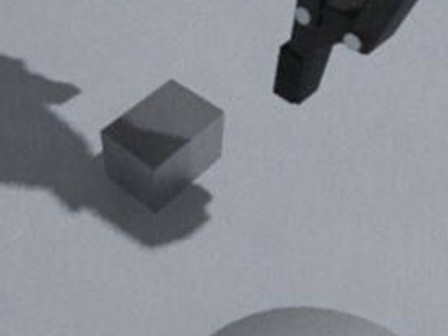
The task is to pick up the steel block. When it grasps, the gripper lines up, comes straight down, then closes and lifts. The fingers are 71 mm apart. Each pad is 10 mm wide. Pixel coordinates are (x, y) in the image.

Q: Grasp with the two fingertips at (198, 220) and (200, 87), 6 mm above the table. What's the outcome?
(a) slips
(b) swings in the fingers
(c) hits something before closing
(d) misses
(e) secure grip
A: a
